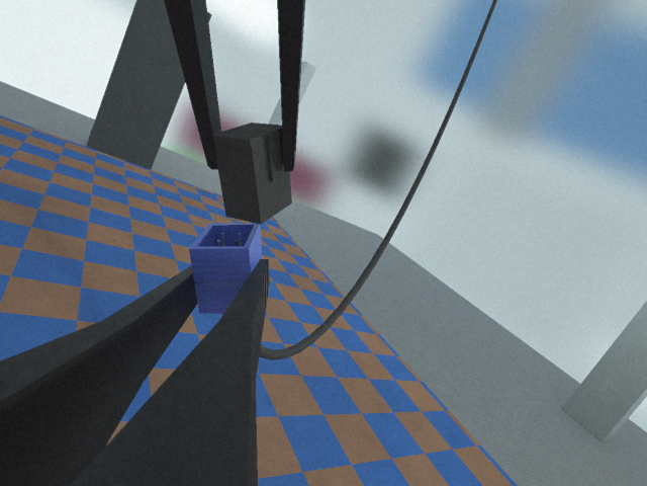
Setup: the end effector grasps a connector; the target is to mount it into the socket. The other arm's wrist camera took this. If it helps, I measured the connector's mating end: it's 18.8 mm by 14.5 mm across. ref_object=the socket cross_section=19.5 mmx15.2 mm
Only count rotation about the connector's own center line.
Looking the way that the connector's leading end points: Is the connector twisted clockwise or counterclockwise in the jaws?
clockwise
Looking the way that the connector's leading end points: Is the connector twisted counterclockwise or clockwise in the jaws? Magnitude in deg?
clockwise, 28 deg
